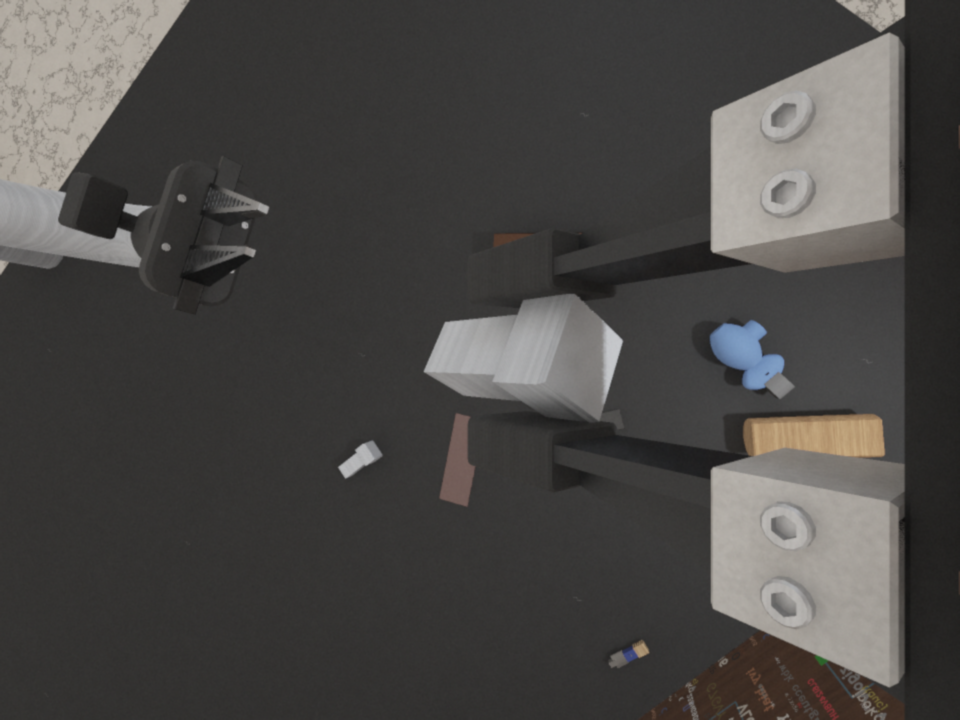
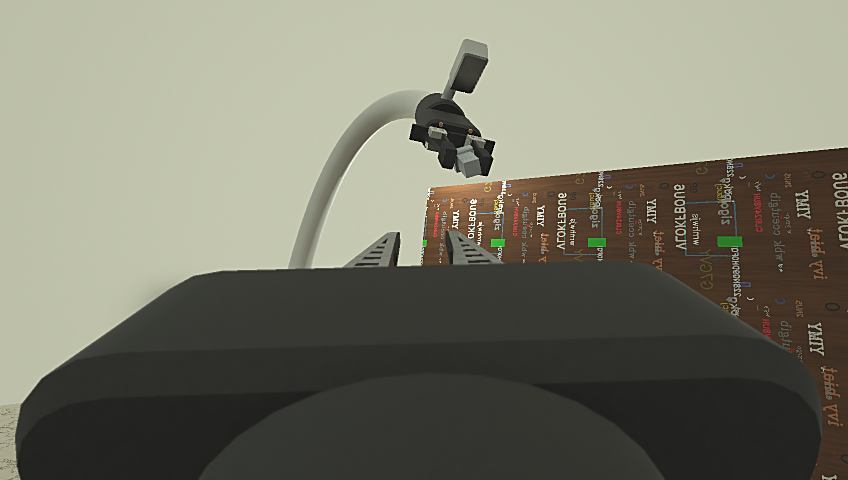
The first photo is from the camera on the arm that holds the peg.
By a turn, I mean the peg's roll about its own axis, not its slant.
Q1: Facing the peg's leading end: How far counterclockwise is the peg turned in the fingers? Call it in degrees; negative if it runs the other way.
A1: 27
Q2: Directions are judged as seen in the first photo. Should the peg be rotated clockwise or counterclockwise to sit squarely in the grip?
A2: Counterclockwise
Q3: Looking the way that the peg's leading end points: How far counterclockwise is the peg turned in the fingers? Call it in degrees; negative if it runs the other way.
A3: -27
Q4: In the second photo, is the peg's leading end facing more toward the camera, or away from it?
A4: Toward
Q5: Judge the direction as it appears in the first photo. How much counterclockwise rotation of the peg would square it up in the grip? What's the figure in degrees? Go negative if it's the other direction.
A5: 27
